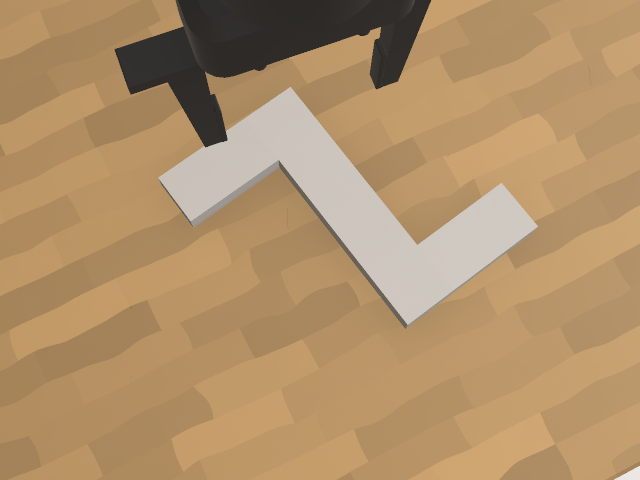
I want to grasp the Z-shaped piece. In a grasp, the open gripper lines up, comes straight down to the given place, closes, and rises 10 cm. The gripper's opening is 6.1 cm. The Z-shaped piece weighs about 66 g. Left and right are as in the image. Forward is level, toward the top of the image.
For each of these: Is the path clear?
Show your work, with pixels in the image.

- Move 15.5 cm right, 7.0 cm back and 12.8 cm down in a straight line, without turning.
Path of the gripper's tip: (299, 107) to (610, 338)
Height above the table: 11.0 cm to -1.9 cm
After 18.2 cm, a finger hits the table at (632, 282).
Answer: No
